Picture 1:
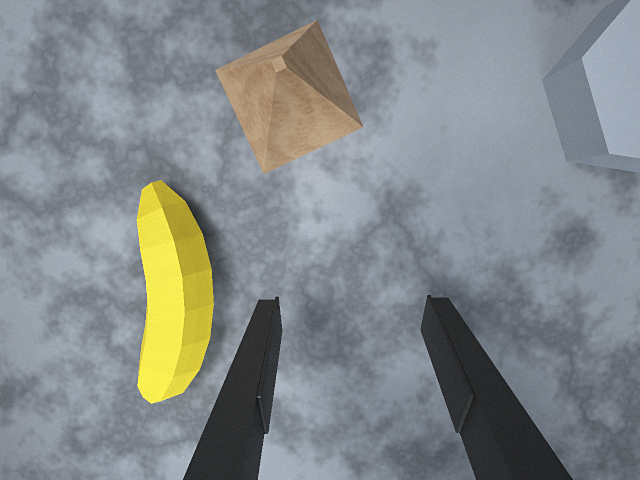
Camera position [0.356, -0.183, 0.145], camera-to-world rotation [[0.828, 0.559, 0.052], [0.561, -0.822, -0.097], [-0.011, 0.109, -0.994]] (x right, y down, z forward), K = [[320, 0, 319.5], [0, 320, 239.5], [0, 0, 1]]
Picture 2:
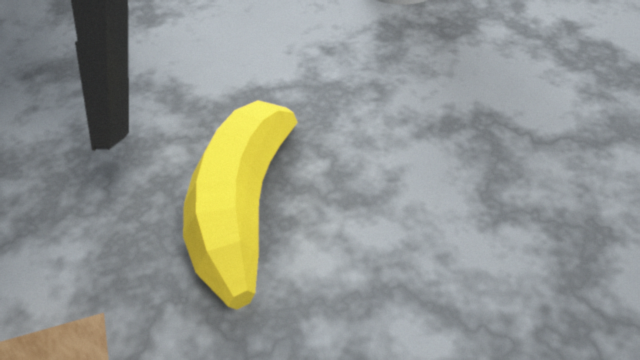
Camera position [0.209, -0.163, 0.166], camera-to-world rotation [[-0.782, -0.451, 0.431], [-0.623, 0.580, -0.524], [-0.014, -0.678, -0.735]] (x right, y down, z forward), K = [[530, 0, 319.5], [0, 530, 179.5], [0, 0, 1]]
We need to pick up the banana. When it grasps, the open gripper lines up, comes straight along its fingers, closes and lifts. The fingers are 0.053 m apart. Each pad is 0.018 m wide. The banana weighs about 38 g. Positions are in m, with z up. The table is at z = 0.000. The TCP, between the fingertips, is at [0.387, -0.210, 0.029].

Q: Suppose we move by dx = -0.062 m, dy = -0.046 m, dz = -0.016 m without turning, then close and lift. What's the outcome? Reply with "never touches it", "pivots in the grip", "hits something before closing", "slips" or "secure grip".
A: secure grip

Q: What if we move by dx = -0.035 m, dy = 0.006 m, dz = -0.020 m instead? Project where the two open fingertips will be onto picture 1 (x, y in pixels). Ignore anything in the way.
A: [225, 242] and [349, 240]

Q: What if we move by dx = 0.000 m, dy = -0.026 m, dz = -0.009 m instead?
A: [249, 357] and [379, 356]

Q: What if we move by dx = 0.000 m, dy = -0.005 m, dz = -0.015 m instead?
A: [279, 310] and [405, 309]

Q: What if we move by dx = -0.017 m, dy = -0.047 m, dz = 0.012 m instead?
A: [160, 406] and [312, 406]

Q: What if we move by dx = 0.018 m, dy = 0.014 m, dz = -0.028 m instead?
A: [339, 289] and [455, 288]

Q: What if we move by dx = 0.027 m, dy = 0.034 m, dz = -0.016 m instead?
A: [385, 271] and [513, 270]
